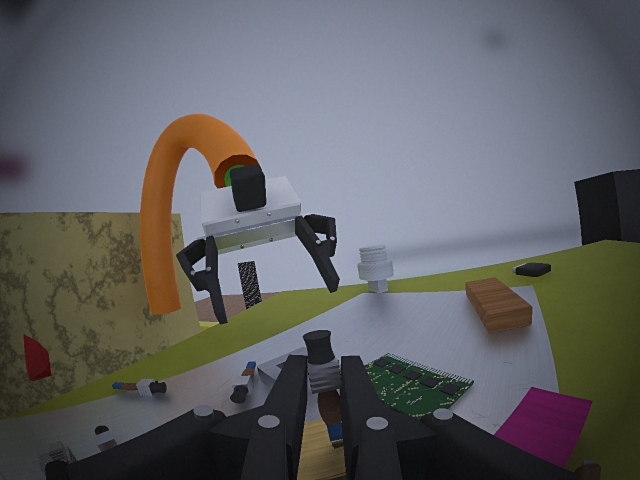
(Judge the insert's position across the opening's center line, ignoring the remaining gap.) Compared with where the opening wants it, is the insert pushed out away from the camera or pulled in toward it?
Pushed out
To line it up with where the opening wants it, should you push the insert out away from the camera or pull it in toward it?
Pull in
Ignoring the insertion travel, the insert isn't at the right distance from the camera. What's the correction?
Bring it closer to the camera.
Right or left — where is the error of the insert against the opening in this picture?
Left
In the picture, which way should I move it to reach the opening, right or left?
right
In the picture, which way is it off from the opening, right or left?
left
